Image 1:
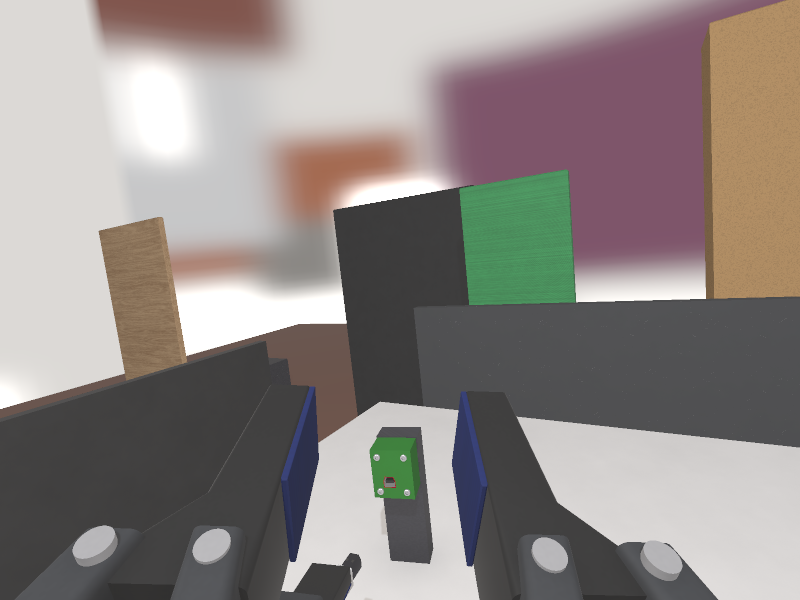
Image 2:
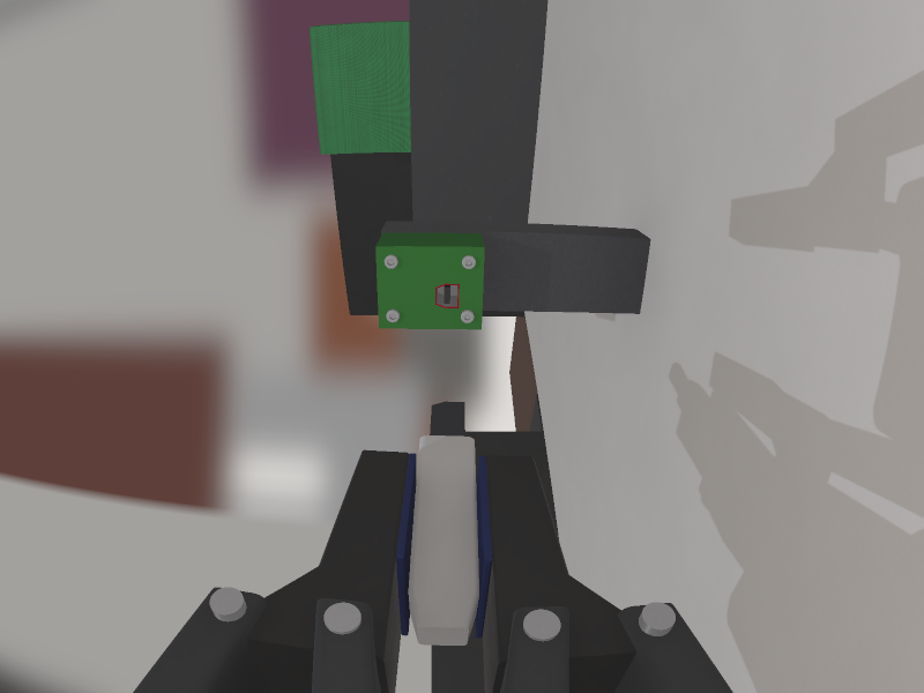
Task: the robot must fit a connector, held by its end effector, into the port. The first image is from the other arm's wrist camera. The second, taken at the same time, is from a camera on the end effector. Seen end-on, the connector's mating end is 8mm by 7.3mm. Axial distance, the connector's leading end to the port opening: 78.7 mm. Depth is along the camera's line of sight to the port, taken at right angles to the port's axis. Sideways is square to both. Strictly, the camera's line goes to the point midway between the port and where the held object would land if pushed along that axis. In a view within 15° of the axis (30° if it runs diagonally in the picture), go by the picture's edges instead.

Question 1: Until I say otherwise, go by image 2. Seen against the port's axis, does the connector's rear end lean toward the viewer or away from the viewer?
Away

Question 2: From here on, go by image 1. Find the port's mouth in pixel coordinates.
(389, 482)

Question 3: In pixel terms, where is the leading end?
(355, 559)

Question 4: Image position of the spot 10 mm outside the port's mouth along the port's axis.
(386, 489)

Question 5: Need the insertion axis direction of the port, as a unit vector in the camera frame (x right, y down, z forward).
[0.23, -0.14, 0.96]

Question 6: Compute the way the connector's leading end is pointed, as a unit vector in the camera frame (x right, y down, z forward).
[0.37, -0.13, 0.92]

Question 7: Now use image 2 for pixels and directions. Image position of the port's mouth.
(447, 296)

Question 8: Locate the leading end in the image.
(447, 414)

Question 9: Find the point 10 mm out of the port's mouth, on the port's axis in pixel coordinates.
(447, 306)

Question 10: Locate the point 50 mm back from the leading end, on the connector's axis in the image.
(443, 618)

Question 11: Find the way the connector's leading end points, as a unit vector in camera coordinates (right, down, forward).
[0.00, -0.56, 0.83]

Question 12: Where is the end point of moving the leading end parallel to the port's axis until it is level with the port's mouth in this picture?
(448, 294)

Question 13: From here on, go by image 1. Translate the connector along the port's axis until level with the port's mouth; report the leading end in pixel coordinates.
(390, 483)
